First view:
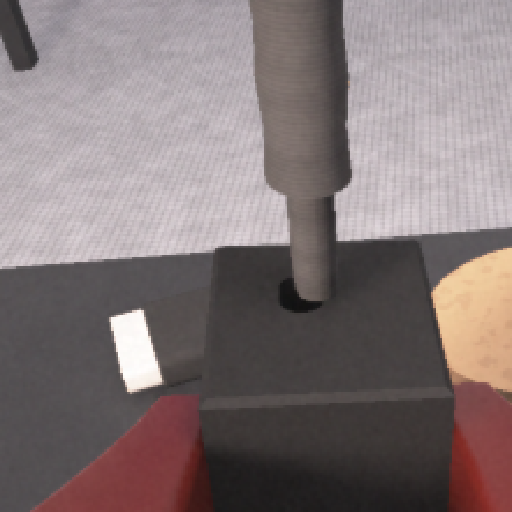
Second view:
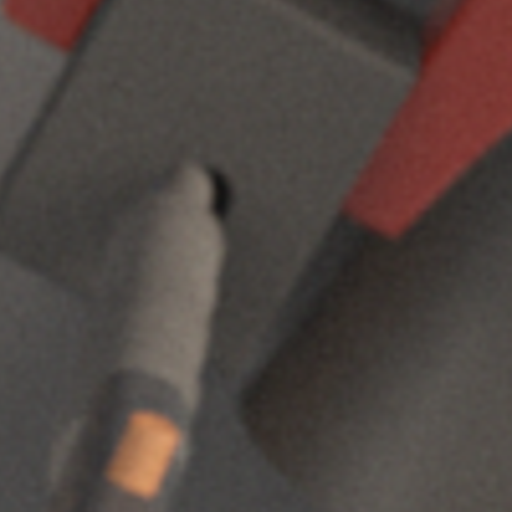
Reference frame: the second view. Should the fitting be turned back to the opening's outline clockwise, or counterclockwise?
clockwise
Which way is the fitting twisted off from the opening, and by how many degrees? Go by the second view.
Counterclockwise, 6°
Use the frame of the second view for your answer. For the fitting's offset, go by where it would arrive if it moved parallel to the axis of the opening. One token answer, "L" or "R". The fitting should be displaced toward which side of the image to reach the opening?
R
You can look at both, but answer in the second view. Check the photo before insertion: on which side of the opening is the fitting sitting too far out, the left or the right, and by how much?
The left, 1 mm
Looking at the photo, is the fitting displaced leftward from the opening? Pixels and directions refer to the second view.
Yes
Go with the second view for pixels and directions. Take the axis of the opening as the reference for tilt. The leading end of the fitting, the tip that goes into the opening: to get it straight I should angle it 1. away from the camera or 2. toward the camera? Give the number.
2
